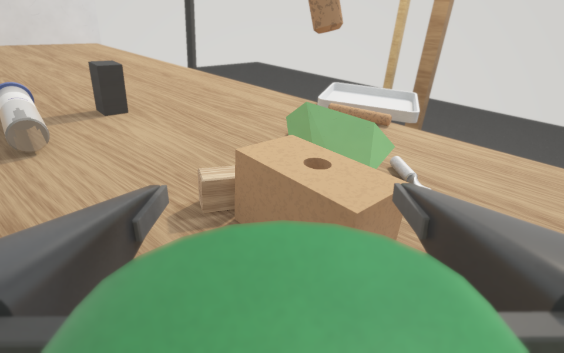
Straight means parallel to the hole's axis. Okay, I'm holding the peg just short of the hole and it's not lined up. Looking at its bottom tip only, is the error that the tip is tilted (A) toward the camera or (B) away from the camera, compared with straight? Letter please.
A
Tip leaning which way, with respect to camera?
Toward the camera.
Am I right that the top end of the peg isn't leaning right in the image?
Yes
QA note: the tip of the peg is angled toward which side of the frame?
Right
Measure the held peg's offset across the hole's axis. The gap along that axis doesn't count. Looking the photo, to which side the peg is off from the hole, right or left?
Left
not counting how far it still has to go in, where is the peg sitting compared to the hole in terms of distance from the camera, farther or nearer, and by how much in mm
farther, 3.4 mm
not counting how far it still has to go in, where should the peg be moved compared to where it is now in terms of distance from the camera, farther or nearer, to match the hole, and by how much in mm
nearer, 3.4 mm
